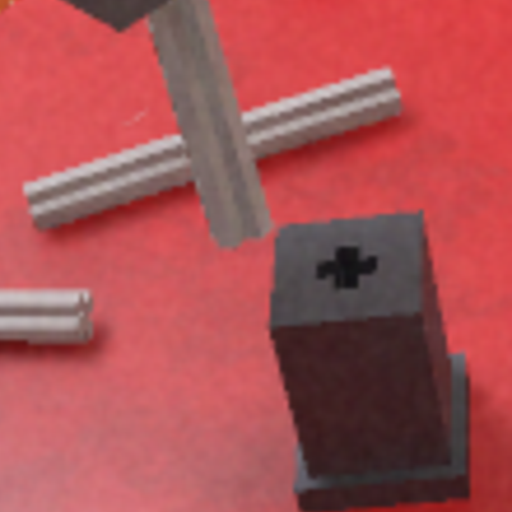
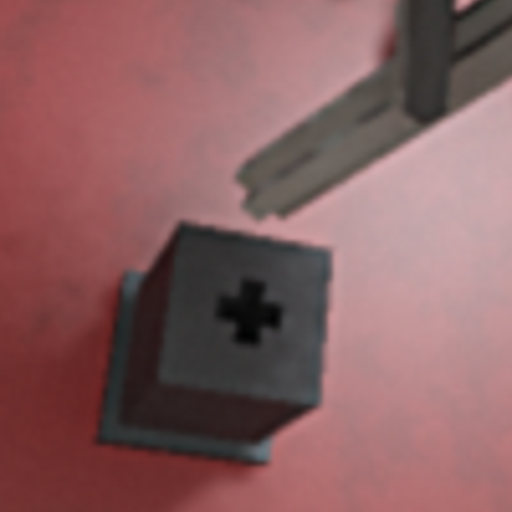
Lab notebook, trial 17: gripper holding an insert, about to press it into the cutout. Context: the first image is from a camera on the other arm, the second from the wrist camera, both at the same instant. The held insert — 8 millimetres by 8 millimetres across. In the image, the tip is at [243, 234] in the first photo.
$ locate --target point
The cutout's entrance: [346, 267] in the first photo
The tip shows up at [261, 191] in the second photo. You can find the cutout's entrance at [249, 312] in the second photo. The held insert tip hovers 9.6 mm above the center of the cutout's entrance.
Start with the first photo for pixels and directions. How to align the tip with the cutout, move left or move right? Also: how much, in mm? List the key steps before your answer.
Tip at [243, 234], cutout at [346, 267]
Gap along the axis ≈ 9.6 mm
Pushed straight in, it lands at [257, 288]
Its miss has a component of 91.8 px left
Scale that way ≈ 7.6 px/mm
Offset = 91.8 / 7.6 = 12.1 mm
So: 12.1 mm right
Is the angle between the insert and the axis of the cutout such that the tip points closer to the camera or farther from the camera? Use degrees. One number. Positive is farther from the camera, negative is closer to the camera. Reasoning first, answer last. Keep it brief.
Tip at [243, 234]
30 mm back along its center line: [179, 18]
If it were straight, that would be at [195, 48]
The difference has a component of 42.8 px farther from the camera
At about 4.61 px/mm, that's 42.8 / 4.61 = 9.3 mm
Its tail end leans asin(9.3 / 30) = 18° that way, so its tip points closer to the camera
So: -18
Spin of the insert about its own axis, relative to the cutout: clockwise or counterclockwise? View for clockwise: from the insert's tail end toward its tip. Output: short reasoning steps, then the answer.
Across its tip, its midline runs from [218, 234] to [268, 234]
Matched to the cutout, that would run from [213, 240] to [272, 228]
So it's rolled about 24° clockwise
So: Clockwise
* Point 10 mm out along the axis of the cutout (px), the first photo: [334, 210]
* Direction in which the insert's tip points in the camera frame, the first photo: [0.20, 0.85, 0.48]
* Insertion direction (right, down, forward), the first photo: [0.09, 0.68, 0.72]
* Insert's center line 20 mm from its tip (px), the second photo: [362, 125]
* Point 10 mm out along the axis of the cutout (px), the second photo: [271, 290]
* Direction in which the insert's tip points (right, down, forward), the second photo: [-0.58, 0.41, 0.70]
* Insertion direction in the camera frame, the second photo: [-0.31, 0.39, 0.87]
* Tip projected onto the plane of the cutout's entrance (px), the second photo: [241, 217]
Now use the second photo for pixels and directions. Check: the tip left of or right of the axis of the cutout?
Left
